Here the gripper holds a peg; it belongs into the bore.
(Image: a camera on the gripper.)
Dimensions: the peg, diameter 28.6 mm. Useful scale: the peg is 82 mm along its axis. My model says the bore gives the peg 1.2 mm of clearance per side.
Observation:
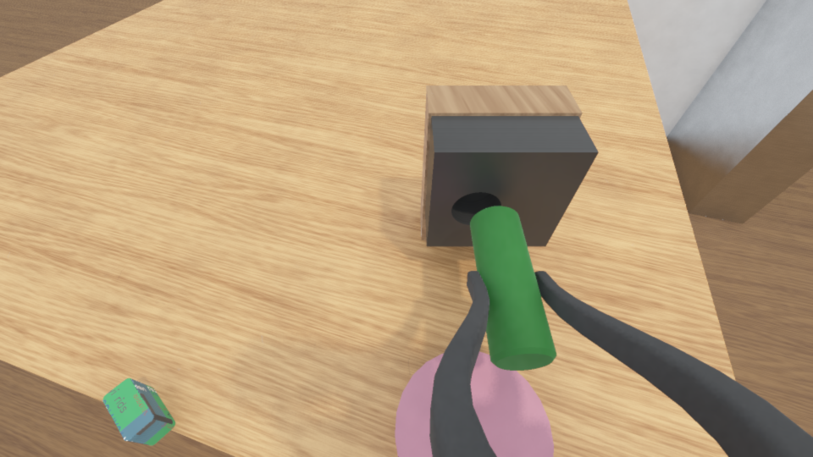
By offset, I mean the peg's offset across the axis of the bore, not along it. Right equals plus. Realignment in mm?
-9.1 mm

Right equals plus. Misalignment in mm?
9.1 mm

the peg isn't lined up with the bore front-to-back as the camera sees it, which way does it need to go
back, away from the camera

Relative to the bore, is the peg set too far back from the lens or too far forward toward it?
Too far forward toward the lens, 1.7 mm.

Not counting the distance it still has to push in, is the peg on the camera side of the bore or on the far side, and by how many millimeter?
On the camera side, 1.7 mm.
